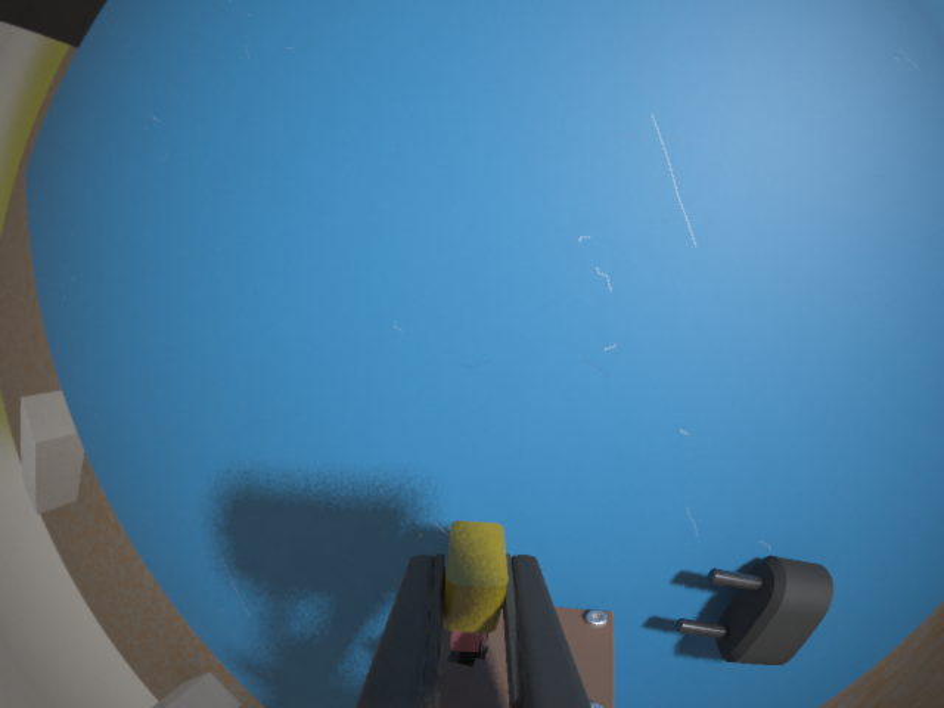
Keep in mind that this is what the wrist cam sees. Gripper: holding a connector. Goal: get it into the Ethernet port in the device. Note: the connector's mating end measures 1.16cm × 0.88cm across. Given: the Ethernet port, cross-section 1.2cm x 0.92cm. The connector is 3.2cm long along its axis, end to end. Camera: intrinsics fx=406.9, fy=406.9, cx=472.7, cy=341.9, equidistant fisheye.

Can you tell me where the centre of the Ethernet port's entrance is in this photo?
(465, 648)

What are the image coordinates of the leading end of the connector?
(464, 633)

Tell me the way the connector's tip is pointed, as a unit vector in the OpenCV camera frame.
[-0.09, 0.95, 0.30]

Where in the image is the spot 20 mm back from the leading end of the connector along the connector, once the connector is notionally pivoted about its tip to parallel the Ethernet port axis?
(466, 574)

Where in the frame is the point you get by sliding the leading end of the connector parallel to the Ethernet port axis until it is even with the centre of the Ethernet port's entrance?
(463, 656)

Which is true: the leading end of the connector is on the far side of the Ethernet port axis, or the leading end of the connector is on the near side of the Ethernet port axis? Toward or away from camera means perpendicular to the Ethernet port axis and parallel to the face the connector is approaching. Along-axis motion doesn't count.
near side

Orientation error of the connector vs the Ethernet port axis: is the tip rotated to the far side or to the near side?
far side

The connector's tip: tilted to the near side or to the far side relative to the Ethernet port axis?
far side

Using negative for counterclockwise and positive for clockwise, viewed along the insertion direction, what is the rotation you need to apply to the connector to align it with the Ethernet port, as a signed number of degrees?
+16°

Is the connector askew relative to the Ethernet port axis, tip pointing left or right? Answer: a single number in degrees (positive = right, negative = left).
-4

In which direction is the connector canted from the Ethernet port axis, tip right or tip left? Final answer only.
left
